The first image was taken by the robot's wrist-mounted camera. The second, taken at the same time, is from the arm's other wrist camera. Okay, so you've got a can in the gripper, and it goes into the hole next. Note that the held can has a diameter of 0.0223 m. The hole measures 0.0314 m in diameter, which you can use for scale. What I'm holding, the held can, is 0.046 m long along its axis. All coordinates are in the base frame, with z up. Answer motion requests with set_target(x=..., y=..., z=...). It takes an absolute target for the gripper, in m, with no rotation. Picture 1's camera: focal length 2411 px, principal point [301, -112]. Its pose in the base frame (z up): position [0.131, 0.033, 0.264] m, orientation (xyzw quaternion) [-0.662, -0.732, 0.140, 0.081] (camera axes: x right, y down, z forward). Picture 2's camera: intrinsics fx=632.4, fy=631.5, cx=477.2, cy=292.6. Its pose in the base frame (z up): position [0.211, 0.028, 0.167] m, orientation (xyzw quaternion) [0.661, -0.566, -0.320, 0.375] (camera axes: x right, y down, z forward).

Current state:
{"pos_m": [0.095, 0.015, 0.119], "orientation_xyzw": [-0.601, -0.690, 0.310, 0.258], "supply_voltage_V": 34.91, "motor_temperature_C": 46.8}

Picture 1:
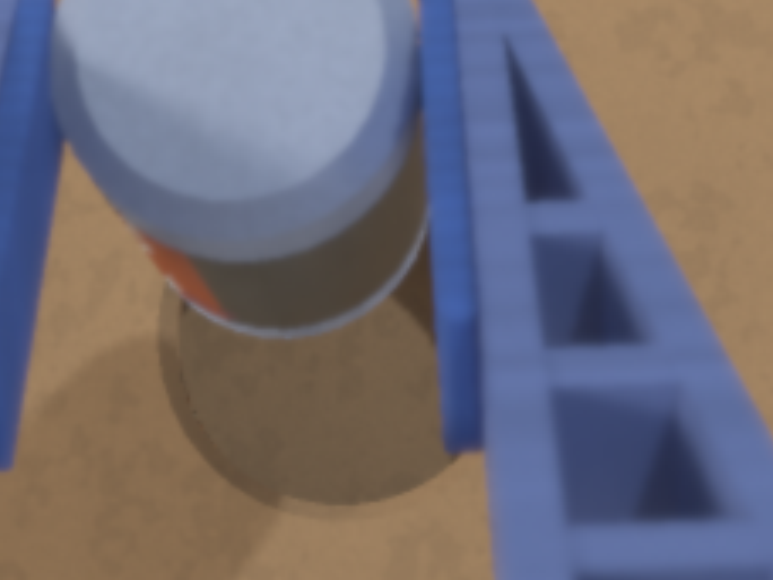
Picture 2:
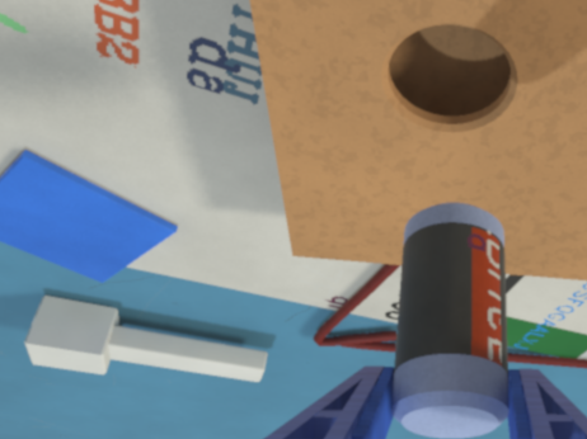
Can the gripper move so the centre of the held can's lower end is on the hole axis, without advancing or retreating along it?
set_target(x=0.099, y=0.017, z=0.119)

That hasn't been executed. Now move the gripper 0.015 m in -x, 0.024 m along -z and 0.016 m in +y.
set_target(x=0.080, y=0.031, z=0.095)
